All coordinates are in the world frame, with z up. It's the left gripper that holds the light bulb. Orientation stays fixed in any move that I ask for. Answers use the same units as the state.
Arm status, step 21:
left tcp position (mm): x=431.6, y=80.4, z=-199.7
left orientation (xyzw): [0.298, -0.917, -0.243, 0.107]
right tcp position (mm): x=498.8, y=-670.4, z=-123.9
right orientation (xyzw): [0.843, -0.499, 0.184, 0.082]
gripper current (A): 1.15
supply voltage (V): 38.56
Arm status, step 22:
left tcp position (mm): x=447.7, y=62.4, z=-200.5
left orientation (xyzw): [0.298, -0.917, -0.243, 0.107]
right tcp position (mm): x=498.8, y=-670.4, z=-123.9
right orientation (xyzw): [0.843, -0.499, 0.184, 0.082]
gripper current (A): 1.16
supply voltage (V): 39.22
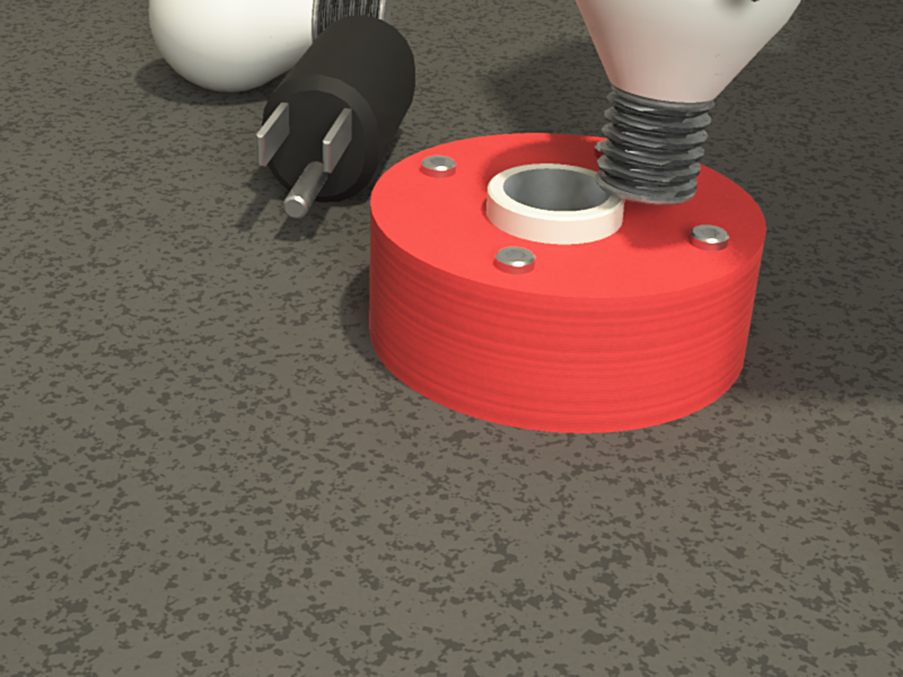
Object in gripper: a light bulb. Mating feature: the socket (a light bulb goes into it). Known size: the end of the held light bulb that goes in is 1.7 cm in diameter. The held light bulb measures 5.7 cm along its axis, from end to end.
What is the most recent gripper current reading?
1.16 A
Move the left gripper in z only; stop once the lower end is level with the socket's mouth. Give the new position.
x=447.7, y=62.4, z=-201.4
